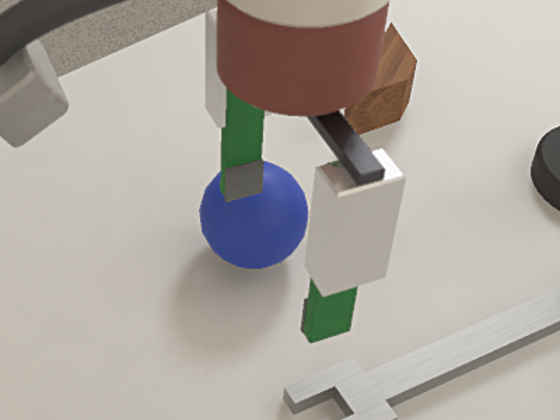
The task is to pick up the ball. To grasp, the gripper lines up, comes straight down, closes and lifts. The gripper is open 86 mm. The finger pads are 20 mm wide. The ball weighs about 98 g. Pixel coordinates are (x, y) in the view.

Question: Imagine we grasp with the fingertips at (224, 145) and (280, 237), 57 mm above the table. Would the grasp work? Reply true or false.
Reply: false
